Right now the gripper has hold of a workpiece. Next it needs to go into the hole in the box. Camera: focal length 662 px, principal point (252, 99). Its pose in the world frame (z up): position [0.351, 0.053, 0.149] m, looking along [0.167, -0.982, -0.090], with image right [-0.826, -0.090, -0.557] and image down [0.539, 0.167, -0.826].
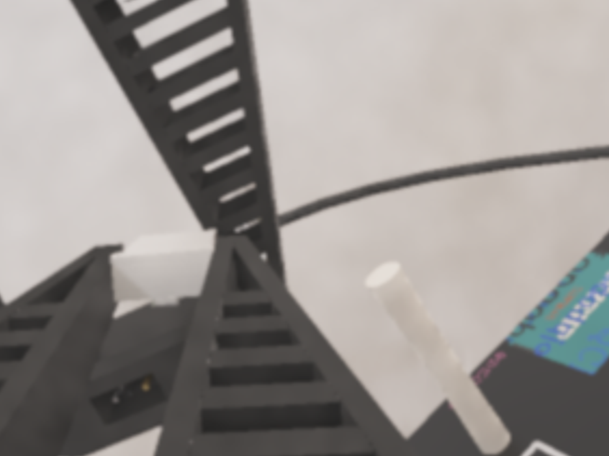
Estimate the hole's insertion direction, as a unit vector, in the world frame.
[0.00, -1.00, 0.08]

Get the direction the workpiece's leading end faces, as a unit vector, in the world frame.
[0.14, -0.98, -0.12]

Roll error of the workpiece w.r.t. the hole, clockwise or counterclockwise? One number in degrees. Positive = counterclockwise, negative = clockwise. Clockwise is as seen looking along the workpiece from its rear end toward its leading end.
-21

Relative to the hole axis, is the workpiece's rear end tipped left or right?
Left

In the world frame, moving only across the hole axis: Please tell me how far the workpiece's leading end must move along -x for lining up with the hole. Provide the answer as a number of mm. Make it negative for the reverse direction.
-24.1

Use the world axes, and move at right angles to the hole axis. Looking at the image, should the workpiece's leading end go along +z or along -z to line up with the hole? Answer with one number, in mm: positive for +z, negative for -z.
-18.1

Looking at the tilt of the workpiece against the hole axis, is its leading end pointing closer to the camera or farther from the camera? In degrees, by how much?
13° farther

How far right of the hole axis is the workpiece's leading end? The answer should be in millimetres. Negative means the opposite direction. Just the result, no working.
0.1

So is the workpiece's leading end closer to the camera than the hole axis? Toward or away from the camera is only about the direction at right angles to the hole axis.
Yes

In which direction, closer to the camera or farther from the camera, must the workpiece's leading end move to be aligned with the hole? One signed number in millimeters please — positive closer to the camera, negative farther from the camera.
-30.2

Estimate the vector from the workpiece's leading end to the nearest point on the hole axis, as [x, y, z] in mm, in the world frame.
[24.1, -1.4, -18.1]

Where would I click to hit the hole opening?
(128, 399)

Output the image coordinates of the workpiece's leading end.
(179, 250)

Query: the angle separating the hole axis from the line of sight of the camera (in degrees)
40

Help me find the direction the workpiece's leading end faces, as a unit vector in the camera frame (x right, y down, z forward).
[0.04, 0.01, 1.00]

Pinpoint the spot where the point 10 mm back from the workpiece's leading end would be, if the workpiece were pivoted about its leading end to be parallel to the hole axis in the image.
(168, 281)

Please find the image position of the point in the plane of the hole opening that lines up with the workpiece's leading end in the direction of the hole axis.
(181, 245)

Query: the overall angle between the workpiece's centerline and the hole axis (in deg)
14
